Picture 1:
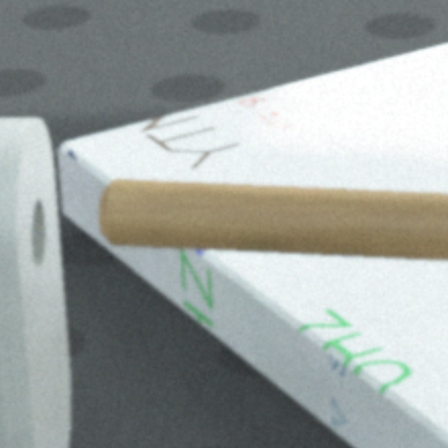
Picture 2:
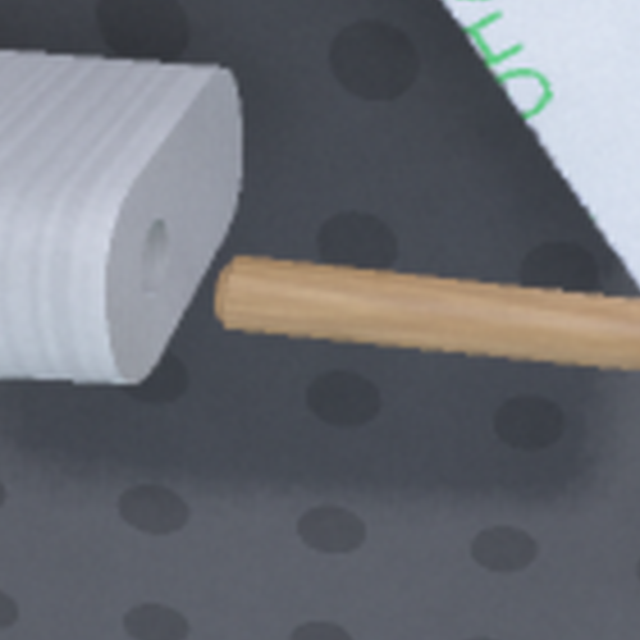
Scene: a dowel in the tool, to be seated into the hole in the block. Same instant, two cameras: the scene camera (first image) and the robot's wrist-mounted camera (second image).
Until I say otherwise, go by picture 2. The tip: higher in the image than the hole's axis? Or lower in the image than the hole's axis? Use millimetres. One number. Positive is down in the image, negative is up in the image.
+2.4

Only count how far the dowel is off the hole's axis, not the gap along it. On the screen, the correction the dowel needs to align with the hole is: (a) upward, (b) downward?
(a) upward

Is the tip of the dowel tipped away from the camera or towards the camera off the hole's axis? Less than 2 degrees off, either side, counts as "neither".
Towards

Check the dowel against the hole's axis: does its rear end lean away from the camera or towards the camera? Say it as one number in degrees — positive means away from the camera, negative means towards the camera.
+3.0

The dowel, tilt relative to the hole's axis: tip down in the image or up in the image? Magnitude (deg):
2.5 degrees up

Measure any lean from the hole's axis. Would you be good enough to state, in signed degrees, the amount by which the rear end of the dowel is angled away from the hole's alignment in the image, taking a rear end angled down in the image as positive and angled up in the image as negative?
+2.5°

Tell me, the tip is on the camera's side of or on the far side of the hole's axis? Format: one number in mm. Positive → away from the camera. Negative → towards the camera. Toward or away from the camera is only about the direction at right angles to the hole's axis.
-1.7

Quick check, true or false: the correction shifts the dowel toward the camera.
False
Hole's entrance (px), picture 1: (38, 234)
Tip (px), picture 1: (103, 211)
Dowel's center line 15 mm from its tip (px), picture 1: (268, 218)
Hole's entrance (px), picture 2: (155, 258)
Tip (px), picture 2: (222, 290)
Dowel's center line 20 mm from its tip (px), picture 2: (460, 316)
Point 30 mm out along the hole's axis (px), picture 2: (506, 281)
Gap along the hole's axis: 6.3 mm
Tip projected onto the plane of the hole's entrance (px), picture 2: (145, 285)
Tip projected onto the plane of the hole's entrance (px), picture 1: (34, 211)

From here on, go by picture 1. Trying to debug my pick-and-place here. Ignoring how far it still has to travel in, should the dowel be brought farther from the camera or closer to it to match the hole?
Farther

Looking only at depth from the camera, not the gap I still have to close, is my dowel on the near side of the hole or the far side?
It's on the near side.

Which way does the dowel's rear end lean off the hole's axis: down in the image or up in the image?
Down

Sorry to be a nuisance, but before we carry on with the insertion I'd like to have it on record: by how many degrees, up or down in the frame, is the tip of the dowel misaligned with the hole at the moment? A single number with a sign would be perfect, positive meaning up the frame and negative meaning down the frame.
+2.5°
